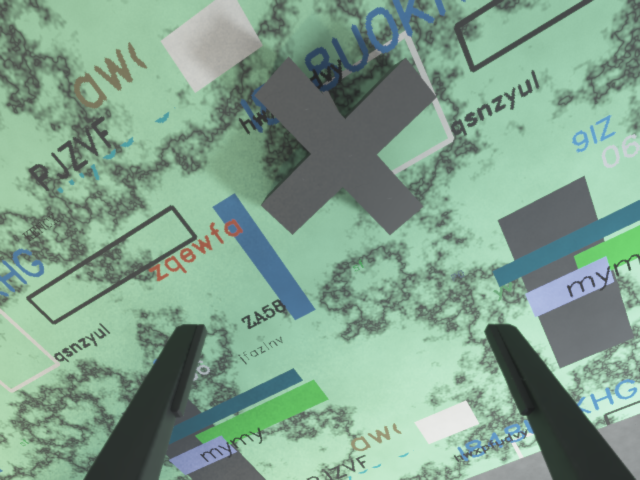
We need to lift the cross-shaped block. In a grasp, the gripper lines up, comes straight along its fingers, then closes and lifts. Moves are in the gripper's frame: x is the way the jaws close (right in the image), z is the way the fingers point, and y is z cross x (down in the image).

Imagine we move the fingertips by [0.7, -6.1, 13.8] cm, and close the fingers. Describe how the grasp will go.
The fingers miss it, and close on air.

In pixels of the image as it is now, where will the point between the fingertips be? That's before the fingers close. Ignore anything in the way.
[349, 39]

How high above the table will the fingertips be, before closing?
3.9 cm
